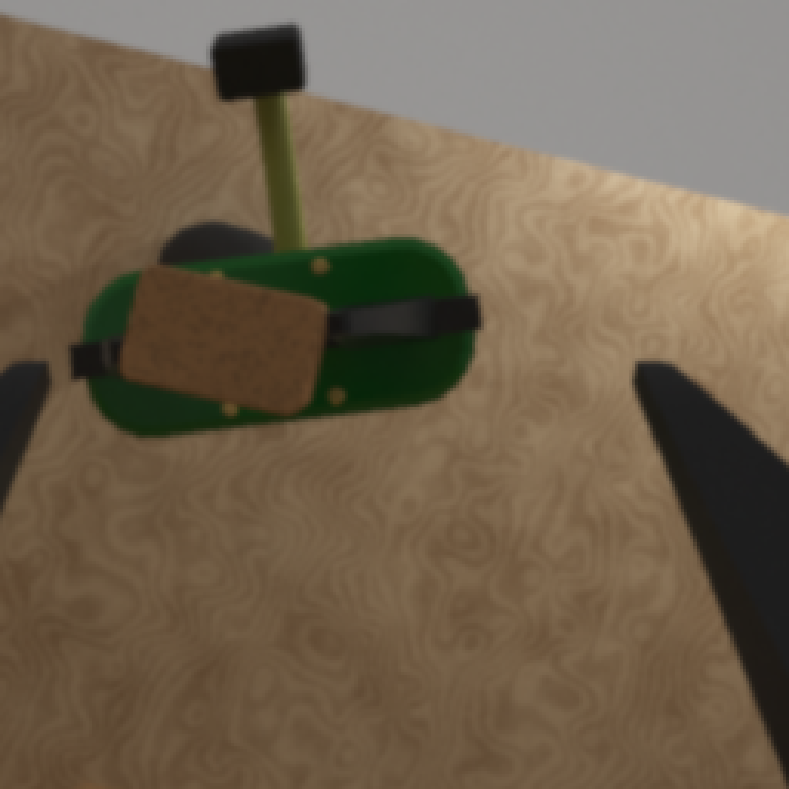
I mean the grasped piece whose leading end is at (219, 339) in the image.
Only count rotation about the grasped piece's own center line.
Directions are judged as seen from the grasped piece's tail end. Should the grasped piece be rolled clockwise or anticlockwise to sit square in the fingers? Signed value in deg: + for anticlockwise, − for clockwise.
-19
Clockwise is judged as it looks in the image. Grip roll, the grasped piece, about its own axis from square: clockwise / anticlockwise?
clockwise
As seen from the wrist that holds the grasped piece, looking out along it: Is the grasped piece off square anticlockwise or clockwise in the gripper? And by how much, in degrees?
anticlockwise, 19°
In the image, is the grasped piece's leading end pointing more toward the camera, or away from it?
toward
